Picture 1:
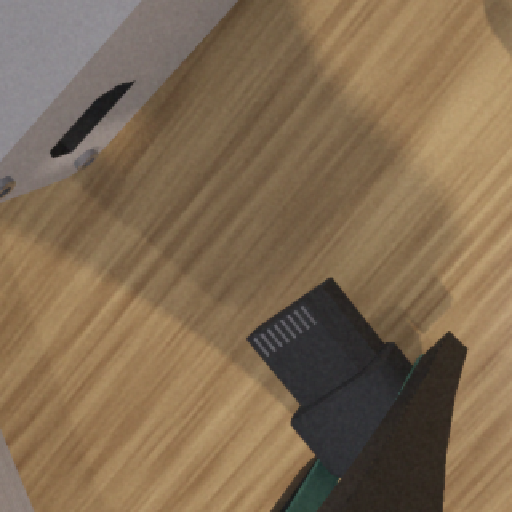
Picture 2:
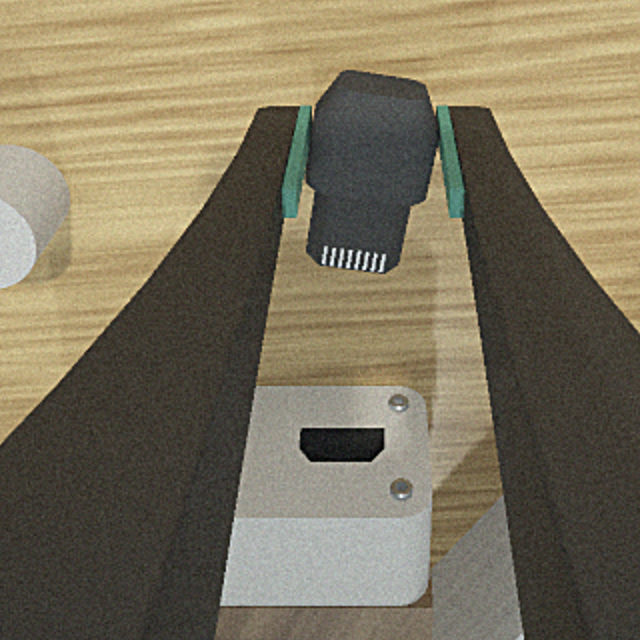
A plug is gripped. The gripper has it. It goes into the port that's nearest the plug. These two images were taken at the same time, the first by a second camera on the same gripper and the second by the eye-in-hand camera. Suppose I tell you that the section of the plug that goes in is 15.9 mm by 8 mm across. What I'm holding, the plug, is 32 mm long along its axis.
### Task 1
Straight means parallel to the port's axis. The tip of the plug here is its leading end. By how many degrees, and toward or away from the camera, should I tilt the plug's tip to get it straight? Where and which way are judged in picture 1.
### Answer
5 degrees, away from the camera.
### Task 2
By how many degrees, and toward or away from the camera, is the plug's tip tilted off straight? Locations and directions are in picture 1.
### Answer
5 degrees, toward the camera.
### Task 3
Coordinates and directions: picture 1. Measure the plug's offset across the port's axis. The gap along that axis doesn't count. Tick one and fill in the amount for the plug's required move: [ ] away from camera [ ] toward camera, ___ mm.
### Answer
Toward camera, 3.2 mm
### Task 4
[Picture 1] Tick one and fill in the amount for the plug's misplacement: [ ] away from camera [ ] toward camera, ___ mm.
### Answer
Away from camera, 3.2 mm
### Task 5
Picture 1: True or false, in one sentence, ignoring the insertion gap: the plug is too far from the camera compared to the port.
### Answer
True, it is too far from the camera.
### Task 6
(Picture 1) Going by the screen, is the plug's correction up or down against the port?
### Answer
The correction is up on the screen.
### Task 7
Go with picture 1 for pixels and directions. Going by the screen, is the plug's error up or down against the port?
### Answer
The error is down on the screen.
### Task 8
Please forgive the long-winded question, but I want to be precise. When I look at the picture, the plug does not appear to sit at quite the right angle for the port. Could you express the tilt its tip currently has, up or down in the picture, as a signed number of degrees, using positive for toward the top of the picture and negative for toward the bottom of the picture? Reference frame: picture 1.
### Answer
+8°
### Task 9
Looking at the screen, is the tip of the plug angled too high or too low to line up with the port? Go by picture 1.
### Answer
Too high
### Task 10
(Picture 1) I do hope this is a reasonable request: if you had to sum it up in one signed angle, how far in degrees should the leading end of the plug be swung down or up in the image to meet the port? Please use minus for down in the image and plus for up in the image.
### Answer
-8°
